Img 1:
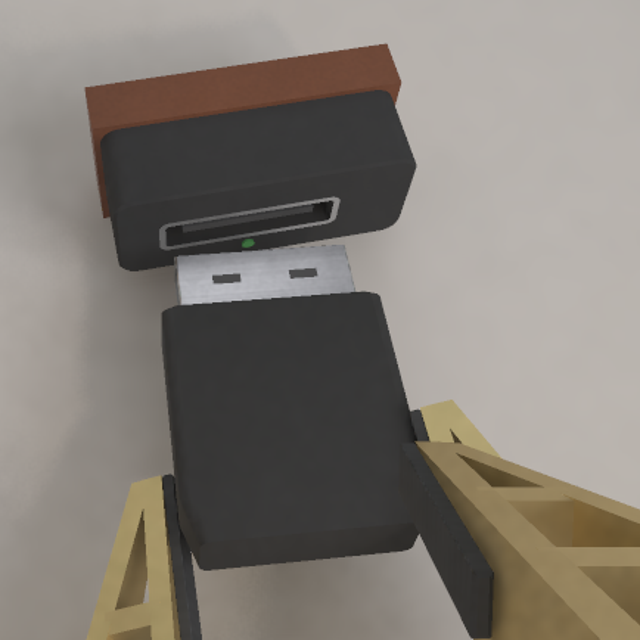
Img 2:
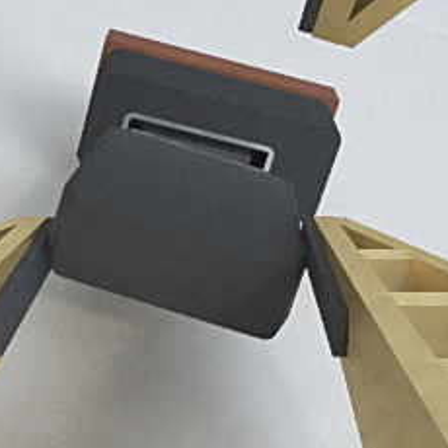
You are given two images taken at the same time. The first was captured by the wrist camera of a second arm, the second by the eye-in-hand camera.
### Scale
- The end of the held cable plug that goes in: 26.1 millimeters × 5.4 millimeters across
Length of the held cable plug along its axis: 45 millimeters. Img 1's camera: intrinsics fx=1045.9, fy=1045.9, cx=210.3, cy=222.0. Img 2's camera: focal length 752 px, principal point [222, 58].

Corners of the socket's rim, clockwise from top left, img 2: [130, 116], [269, 152], [260, 180], [122, 146]
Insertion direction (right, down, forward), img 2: [-0.02, -0.30, 0.95]

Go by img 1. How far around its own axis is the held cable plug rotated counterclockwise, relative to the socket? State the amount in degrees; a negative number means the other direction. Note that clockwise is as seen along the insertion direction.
-2
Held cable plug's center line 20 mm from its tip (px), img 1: [279, 372]
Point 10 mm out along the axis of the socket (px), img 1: [263, 278]
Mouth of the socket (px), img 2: [196, 149]
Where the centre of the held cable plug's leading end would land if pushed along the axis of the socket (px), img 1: [249, 222]
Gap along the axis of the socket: 6.7 mm
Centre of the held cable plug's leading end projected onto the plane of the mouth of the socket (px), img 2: [196, 148]
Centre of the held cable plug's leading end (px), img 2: [196, 163]

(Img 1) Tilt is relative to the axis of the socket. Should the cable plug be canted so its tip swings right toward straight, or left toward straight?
Left

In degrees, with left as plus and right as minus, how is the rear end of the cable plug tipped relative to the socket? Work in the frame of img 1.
+4°
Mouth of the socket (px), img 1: [249, 223]

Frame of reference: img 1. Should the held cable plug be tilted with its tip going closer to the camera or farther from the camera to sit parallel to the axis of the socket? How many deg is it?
9° closer

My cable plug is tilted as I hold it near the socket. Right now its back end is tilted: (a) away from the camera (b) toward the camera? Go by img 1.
b
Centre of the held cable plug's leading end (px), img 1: [259, 259]

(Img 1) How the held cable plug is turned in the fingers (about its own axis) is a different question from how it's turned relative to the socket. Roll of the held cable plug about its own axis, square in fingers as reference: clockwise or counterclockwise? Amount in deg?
18° clockwise
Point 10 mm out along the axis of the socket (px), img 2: [195, 172]

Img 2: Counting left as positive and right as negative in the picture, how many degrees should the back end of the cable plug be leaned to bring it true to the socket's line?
-3°
